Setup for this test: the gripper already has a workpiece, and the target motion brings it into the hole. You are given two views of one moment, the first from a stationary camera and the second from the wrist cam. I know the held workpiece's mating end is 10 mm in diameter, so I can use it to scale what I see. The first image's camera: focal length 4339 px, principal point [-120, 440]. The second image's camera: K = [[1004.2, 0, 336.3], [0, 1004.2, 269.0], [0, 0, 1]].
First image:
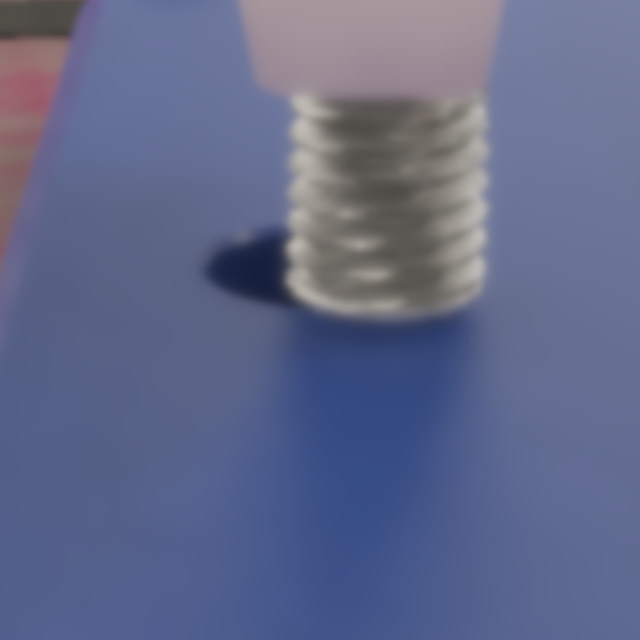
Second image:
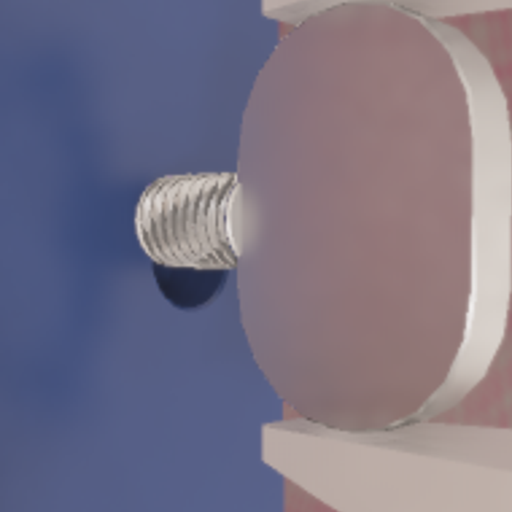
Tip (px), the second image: [167, 221]
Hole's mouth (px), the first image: [309, 266]

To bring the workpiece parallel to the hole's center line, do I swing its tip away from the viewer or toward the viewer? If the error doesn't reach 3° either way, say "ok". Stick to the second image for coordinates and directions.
ok

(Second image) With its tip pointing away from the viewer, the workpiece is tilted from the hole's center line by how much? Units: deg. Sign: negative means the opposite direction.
-1.6
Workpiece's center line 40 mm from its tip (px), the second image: [490, 217]

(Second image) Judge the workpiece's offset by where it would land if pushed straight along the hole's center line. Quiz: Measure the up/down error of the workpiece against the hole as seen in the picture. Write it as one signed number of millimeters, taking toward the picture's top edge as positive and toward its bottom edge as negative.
+4 mm

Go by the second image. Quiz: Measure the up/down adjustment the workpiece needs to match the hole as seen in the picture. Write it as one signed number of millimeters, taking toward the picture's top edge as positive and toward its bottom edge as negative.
-4 mm

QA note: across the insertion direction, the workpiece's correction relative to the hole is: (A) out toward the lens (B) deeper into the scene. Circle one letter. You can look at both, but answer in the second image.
B

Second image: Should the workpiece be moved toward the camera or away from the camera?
away from the camera

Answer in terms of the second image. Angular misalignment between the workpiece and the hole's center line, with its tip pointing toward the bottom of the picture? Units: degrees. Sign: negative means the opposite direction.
-1.3

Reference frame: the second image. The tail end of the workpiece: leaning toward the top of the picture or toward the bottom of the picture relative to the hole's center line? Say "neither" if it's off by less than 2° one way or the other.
neither
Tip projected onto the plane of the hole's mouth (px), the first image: [385, 301]
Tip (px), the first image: [385, 289]

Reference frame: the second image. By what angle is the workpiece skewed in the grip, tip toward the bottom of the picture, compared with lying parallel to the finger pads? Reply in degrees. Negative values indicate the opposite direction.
-1.2
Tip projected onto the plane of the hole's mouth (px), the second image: [163, 221]
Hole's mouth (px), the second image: [192, 260]
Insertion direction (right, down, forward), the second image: [-0.76, 0.00, 0.65]
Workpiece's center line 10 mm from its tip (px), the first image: [389, 102]

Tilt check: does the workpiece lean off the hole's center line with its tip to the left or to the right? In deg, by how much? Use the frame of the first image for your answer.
Right, 1.6°
